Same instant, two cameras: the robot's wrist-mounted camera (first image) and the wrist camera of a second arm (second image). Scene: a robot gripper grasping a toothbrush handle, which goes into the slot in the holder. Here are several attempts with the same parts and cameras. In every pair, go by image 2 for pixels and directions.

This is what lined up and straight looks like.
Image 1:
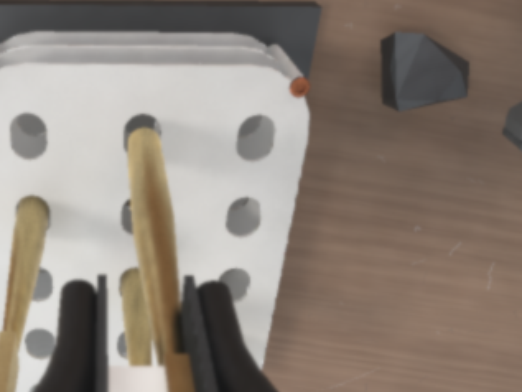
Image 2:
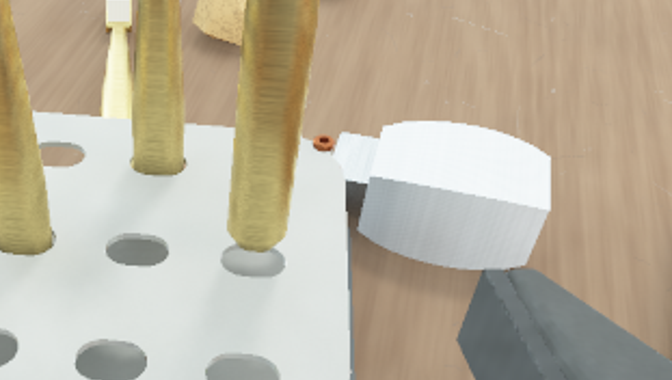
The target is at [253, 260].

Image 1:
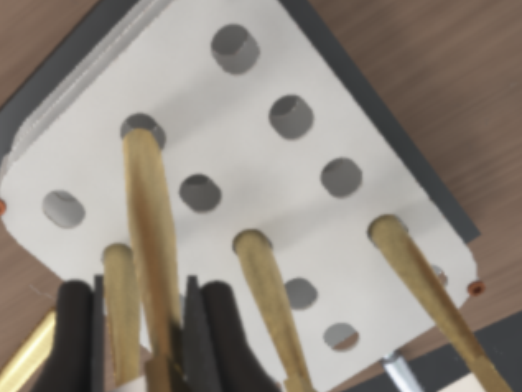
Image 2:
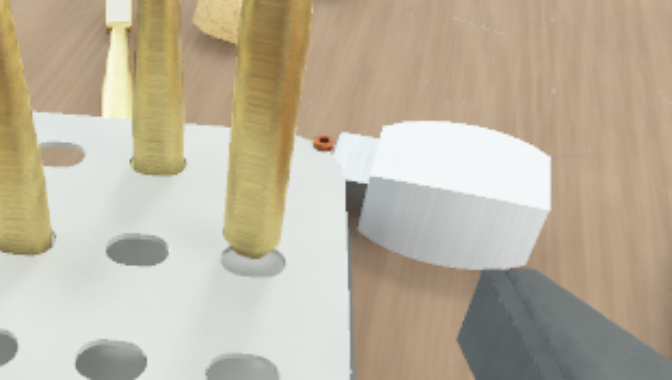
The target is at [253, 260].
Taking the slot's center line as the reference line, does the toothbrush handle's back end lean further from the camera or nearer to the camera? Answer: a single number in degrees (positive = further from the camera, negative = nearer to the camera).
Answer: 0
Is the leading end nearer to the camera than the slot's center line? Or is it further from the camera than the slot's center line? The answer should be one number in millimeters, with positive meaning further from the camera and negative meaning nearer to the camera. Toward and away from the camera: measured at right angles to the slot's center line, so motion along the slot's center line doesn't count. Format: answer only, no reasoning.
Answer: 2
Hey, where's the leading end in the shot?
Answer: [250, 249]
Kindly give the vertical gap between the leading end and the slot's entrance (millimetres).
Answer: 2

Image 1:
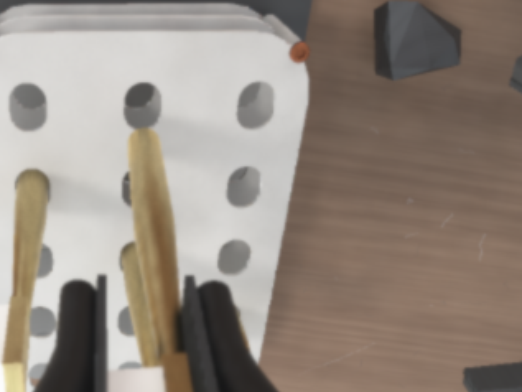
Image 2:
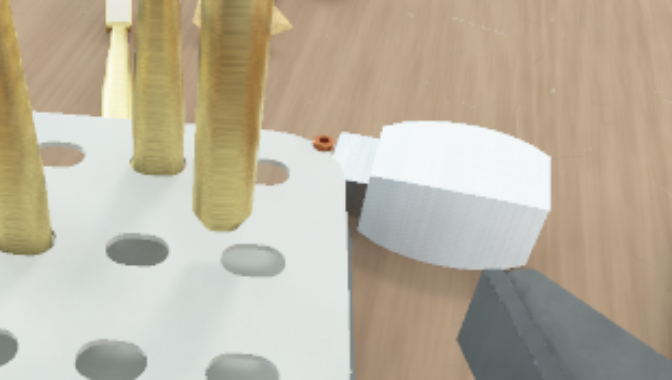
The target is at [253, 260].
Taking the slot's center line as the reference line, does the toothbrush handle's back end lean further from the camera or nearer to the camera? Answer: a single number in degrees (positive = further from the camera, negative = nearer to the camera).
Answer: 2
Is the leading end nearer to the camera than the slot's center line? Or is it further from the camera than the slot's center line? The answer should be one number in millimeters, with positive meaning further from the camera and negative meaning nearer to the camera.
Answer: 0
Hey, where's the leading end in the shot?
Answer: [221, 223]
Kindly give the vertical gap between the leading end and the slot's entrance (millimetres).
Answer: 9

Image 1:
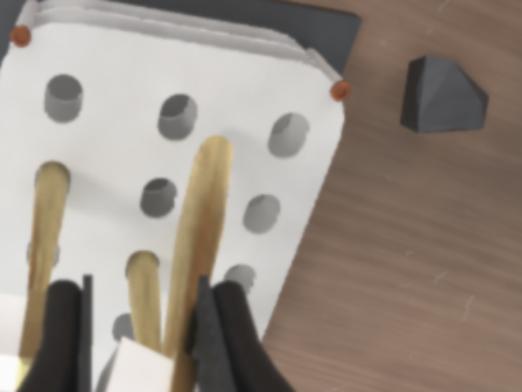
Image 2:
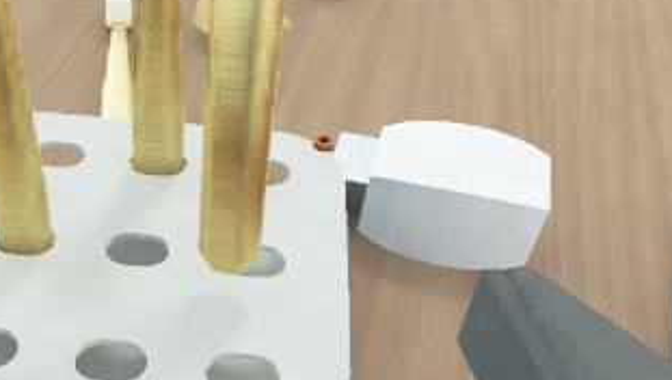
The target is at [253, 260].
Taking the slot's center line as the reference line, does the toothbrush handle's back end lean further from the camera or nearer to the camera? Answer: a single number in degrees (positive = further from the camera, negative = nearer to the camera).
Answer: 12
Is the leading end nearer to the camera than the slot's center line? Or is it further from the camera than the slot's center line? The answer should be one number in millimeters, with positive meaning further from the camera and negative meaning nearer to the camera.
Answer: -11
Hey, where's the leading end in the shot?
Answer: [227, 267]
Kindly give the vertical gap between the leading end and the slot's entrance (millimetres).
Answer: 7

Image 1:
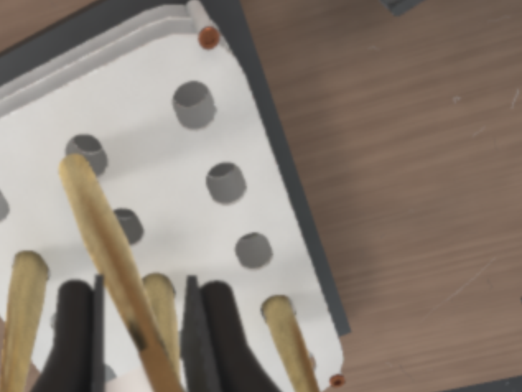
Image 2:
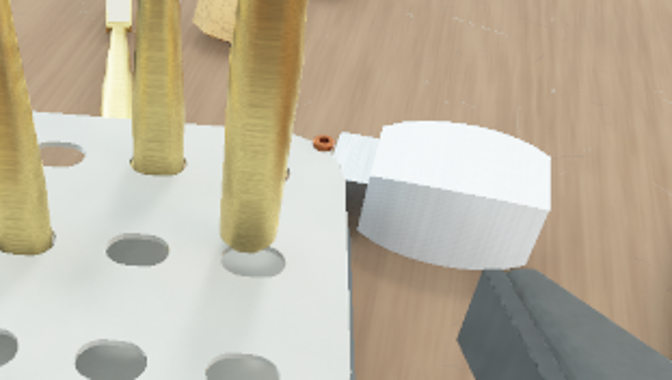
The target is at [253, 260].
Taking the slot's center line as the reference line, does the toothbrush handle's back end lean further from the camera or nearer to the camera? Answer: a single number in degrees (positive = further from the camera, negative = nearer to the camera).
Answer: -11
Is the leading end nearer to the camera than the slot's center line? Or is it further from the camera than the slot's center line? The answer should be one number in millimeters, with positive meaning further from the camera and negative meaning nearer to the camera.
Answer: 5
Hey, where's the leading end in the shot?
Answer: [246, 243]
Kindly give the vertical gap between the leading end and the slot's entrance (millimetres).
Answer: 1
